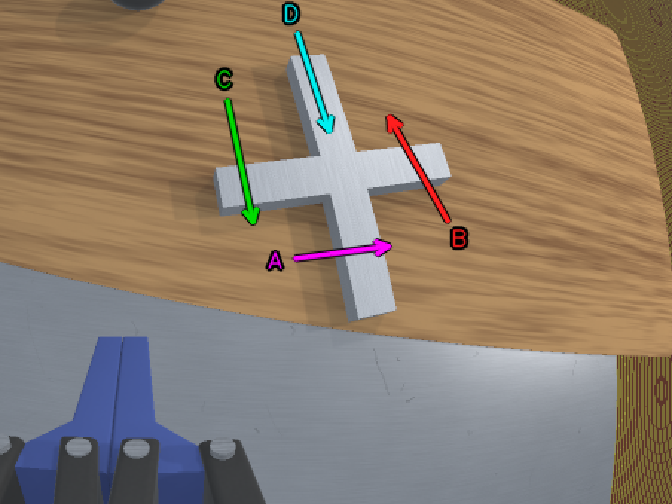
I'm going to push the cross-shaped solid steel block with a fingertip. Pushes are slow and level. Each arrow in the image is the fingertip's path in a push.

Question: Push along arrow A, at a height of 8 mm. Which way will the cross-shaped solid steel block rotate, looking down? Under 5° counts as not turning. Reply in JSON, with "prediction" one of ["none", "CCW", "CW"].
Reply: {"prediction": "CCW"}
